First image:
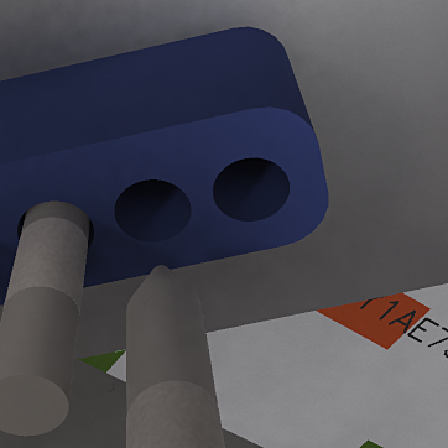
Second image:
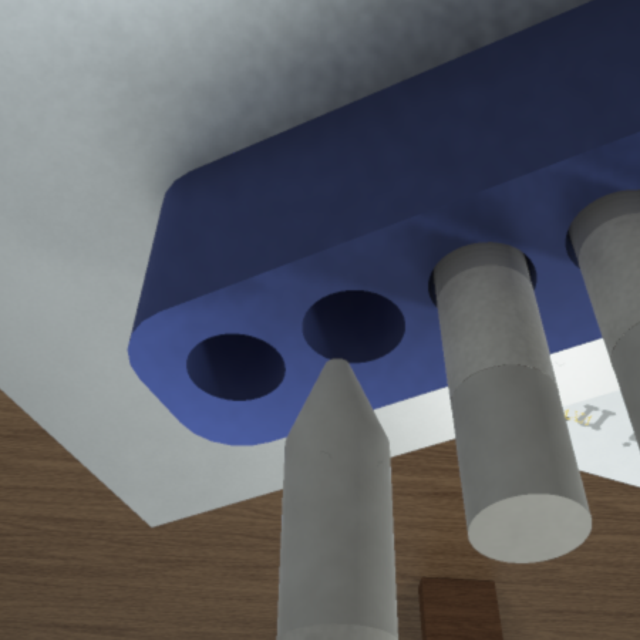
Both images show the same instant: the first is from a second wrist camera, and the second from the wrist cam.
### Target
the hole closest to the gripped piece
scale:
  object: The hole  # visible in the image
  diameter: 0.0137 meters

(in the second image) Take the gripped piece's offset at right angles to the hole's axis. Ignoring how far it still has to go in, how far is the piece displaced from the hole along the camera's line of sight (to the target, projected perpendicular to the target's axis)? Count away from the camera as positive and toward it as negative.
-4 mm
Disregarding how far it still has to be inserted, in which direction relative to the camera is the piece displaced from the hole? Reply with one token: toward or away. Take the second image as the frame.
toward
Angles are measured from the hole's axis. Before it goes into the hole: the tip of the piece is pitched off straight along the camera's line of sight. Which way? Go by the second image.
Toward the lens
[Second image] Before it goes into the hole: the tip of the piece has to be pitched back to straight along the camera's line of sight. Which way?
Away from the lens
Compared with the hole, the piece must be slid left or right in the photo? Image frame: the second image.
Right
